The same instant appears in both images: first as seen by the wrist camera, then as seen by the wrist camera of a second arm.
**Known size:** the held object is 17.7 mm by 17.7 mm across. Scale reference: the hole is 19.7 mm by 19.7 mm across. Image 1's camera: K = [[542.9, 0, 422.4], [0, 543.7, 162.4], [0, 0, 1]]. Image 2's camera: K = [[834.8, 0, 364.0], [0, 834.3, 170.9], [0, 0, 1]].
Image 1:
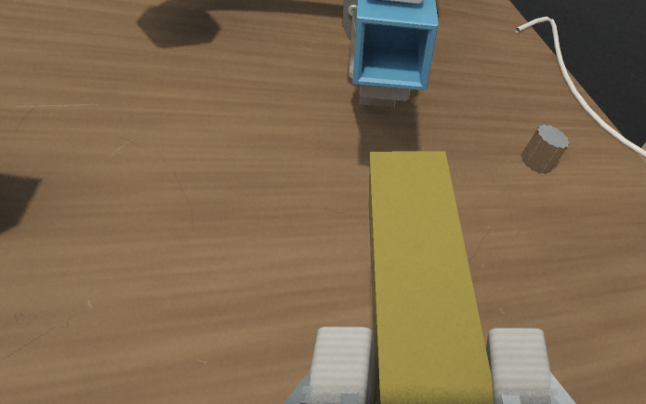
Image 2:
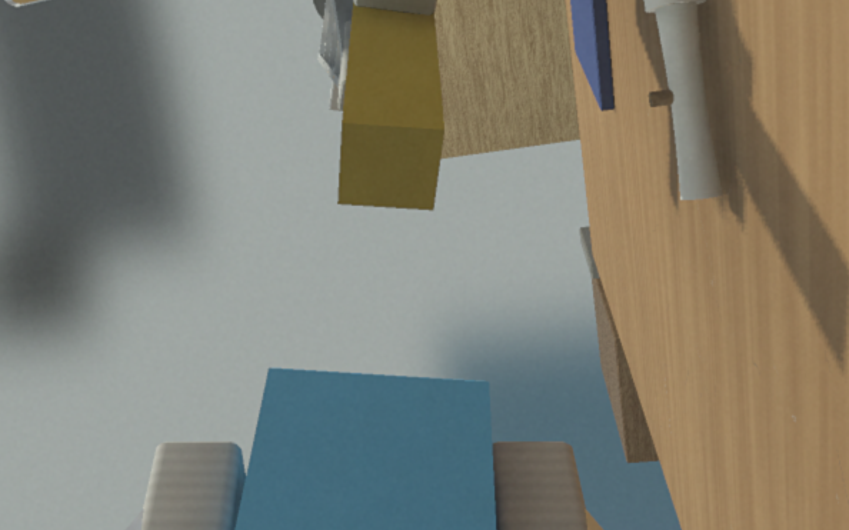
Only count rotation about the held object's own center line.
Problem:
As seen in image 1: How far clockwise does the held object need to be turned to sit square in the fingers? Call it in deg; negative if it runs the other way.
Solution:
-5
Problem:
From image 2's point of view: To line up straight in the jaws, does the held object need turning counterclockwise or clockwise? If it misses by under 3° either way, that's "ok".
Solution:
Clockwise
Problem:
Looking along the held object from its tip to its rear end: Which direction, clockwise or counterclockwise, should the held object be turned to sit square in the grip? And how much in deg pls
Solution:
5° clockwise
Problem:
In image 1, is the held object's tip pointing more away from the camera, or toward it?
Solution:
Away
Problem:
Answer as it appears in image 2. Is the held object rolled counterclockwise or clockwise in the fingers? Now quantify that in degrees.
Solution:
5° counterclockwise
